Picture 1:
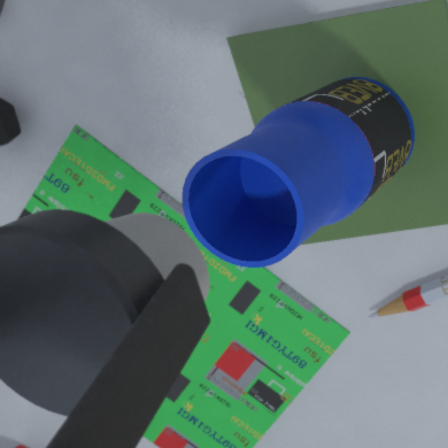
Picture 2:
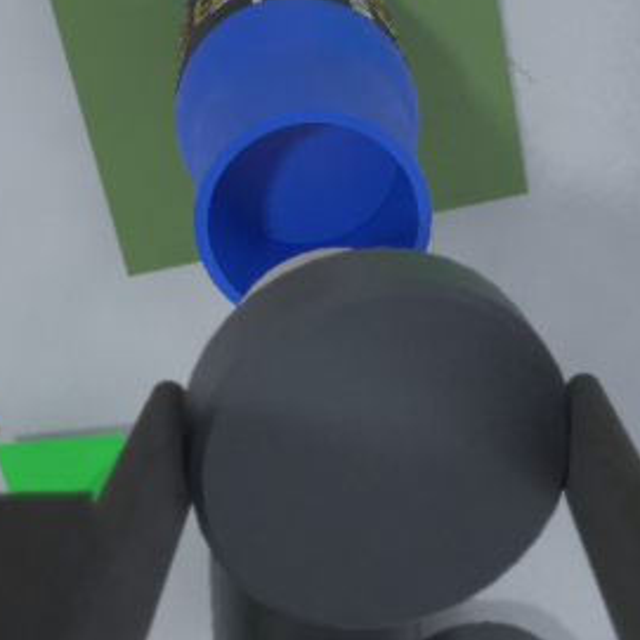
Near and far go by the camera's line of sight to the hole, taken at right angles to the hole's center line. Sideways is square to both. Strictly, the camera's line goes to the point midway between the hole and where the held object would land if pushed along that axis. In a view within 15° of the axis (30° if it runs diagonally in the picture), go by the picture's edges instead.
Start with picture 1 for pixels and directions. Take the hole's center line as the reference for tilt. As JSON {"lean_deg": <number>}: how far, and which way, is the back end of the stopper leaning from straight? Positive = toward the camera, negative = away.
{"lean_deg": -7}
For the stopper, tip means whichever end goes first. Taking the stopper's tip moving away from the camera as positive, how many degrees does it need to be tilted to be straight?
7°
